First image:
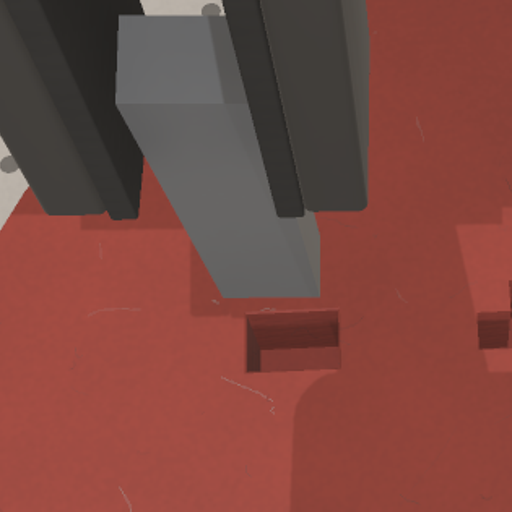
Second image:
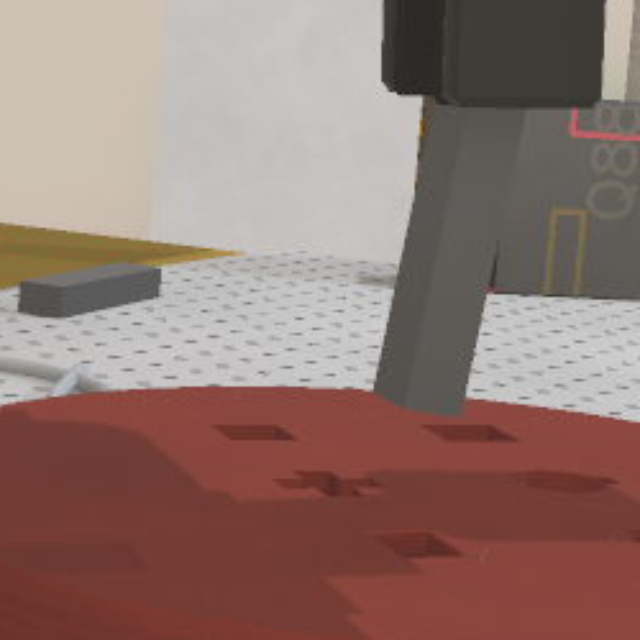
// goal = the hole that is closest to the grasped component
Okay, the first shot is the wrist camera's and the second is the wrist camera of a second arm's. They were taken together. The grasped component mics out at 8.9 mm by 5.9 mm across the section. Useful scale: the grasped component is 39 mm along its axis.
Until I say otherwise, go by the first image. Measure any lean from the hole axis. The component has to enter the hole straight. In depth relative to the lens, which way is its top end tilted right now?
Toward the lens
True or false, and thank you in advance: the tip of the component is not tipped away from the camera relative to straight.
False
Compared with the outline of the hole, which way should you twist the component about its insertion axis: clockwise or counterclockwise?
Twist it counterclockwise.
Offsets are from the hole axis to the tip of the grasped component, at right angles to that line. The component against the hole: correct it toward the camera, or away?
toward the camera
